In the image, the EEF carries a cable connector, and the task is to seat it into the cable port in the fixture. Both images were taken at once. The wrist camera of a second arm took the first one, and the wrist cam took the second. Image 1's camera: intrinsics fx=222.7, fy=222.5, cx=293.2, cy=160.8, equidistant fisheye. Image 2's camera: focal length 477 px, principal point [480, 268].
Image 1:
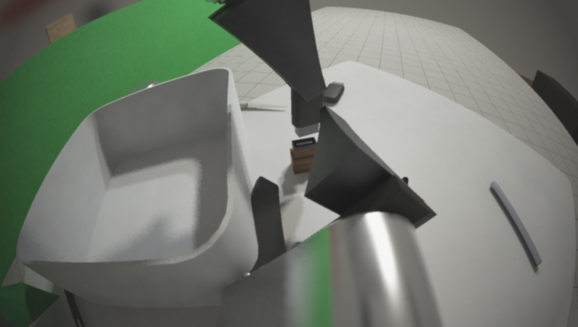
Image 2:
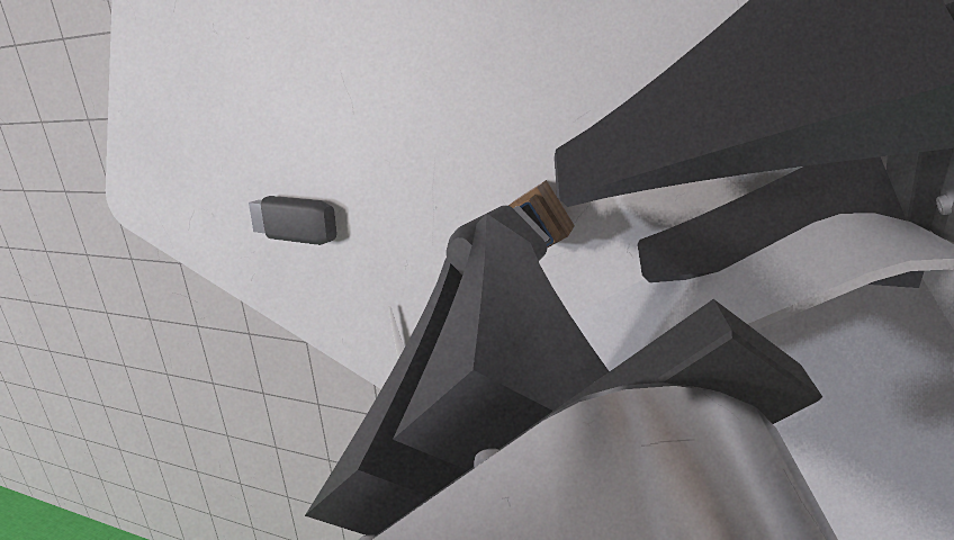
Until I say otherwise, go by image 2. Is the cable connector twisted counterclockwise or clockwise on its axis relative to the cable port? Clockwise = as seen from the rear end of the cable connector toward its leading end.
counterclockwise
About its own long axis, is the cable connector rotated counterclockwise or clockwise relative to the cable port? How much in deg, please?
14° counterclockwise
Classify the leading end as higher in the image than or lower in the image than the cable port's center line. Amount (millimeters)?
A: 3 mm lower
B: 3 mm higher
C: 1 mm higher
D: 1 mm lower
B
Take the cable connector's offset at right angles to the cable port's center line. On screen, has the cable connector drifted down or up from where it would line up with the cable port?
Up
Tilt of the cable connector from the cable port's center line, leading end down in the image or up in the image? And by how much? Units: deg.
2° down
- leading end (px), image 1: [306, 132]
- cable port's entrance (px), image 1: [304, 142]
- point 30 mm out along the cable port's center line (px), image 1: [302, 110]
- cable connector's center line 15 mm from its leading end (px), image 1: [307, 115]
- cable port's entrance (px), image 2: [531, 227]
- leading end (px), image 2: [527, 228]
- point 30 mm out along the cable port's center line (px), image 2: [509, 250]
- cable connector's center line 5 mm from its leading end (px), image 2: [522, 231]
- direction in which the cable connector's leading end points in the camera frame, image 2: [0.40, -0.29, 0.87]
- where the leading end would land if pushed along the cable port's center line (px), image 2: [534, 220]
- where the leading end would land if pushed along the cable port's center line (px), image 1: [307, 144]
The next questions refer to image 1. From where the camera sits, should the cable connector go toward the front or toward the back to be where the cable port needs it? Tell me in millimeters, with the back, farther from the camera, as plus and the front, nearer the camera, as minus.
+2 mm
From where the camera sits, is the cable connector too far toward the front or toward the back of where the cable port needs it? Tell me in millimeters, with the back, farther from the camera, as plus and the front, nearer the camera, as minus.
-2 mm
